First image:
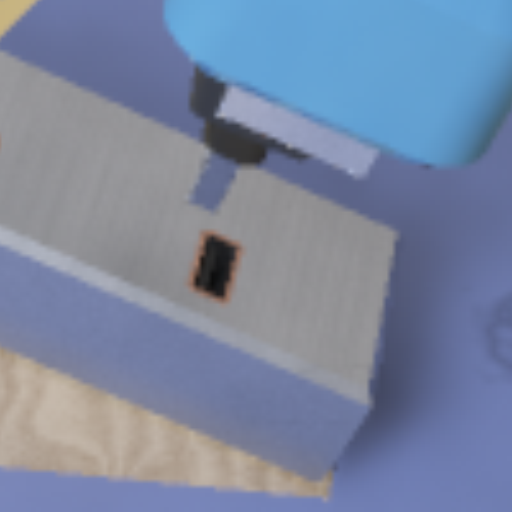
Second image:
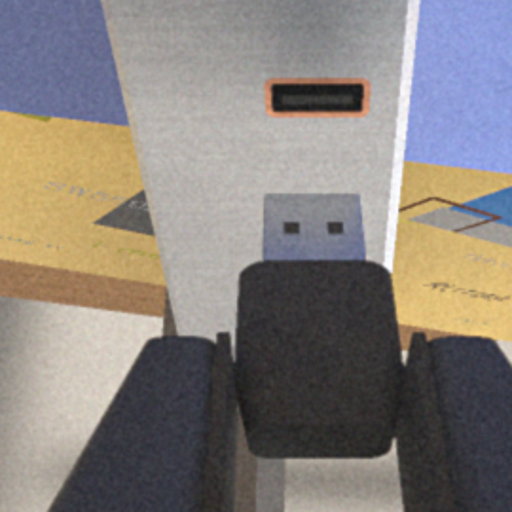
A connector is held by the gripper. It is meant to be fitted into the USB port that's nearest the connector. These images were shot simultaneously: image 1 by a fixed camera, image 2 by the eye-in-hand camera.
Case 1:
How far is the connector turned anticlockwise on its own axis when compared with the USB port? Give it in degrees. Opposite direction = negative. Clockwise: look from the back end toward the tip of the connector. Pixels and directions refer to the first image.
-2
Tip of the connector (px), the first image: (210, 182)
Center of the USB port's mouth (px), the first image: (215, 266)
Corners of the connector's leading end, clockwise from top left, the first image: (205, 150), (233, 163), (215, 214), (186, 202)
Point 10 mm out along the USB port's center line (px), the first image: (243, 220)
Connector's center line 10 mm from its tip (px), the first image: (235, 134)
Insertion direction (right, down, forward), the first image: [-0.46, 0.71, 0.53]
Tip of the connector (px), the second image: (311, 204)
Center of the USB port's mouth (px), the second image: (317, 98)
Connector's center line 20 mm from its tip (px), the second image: (316, 346)
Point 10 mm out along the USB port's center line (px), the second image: (316, 146)
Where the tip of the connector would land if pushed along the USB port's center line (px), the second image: (312, 136)
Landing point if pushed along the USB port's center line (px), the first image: (174, 244)

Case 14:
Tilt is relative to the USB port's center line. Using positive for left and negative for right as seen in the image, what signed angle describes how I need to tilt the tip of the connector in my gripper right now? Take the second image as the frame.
-2°

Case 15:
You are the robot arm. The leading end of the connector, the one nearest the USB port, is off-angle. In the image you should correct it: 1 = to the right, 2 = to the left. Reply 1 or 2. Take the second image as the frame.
1
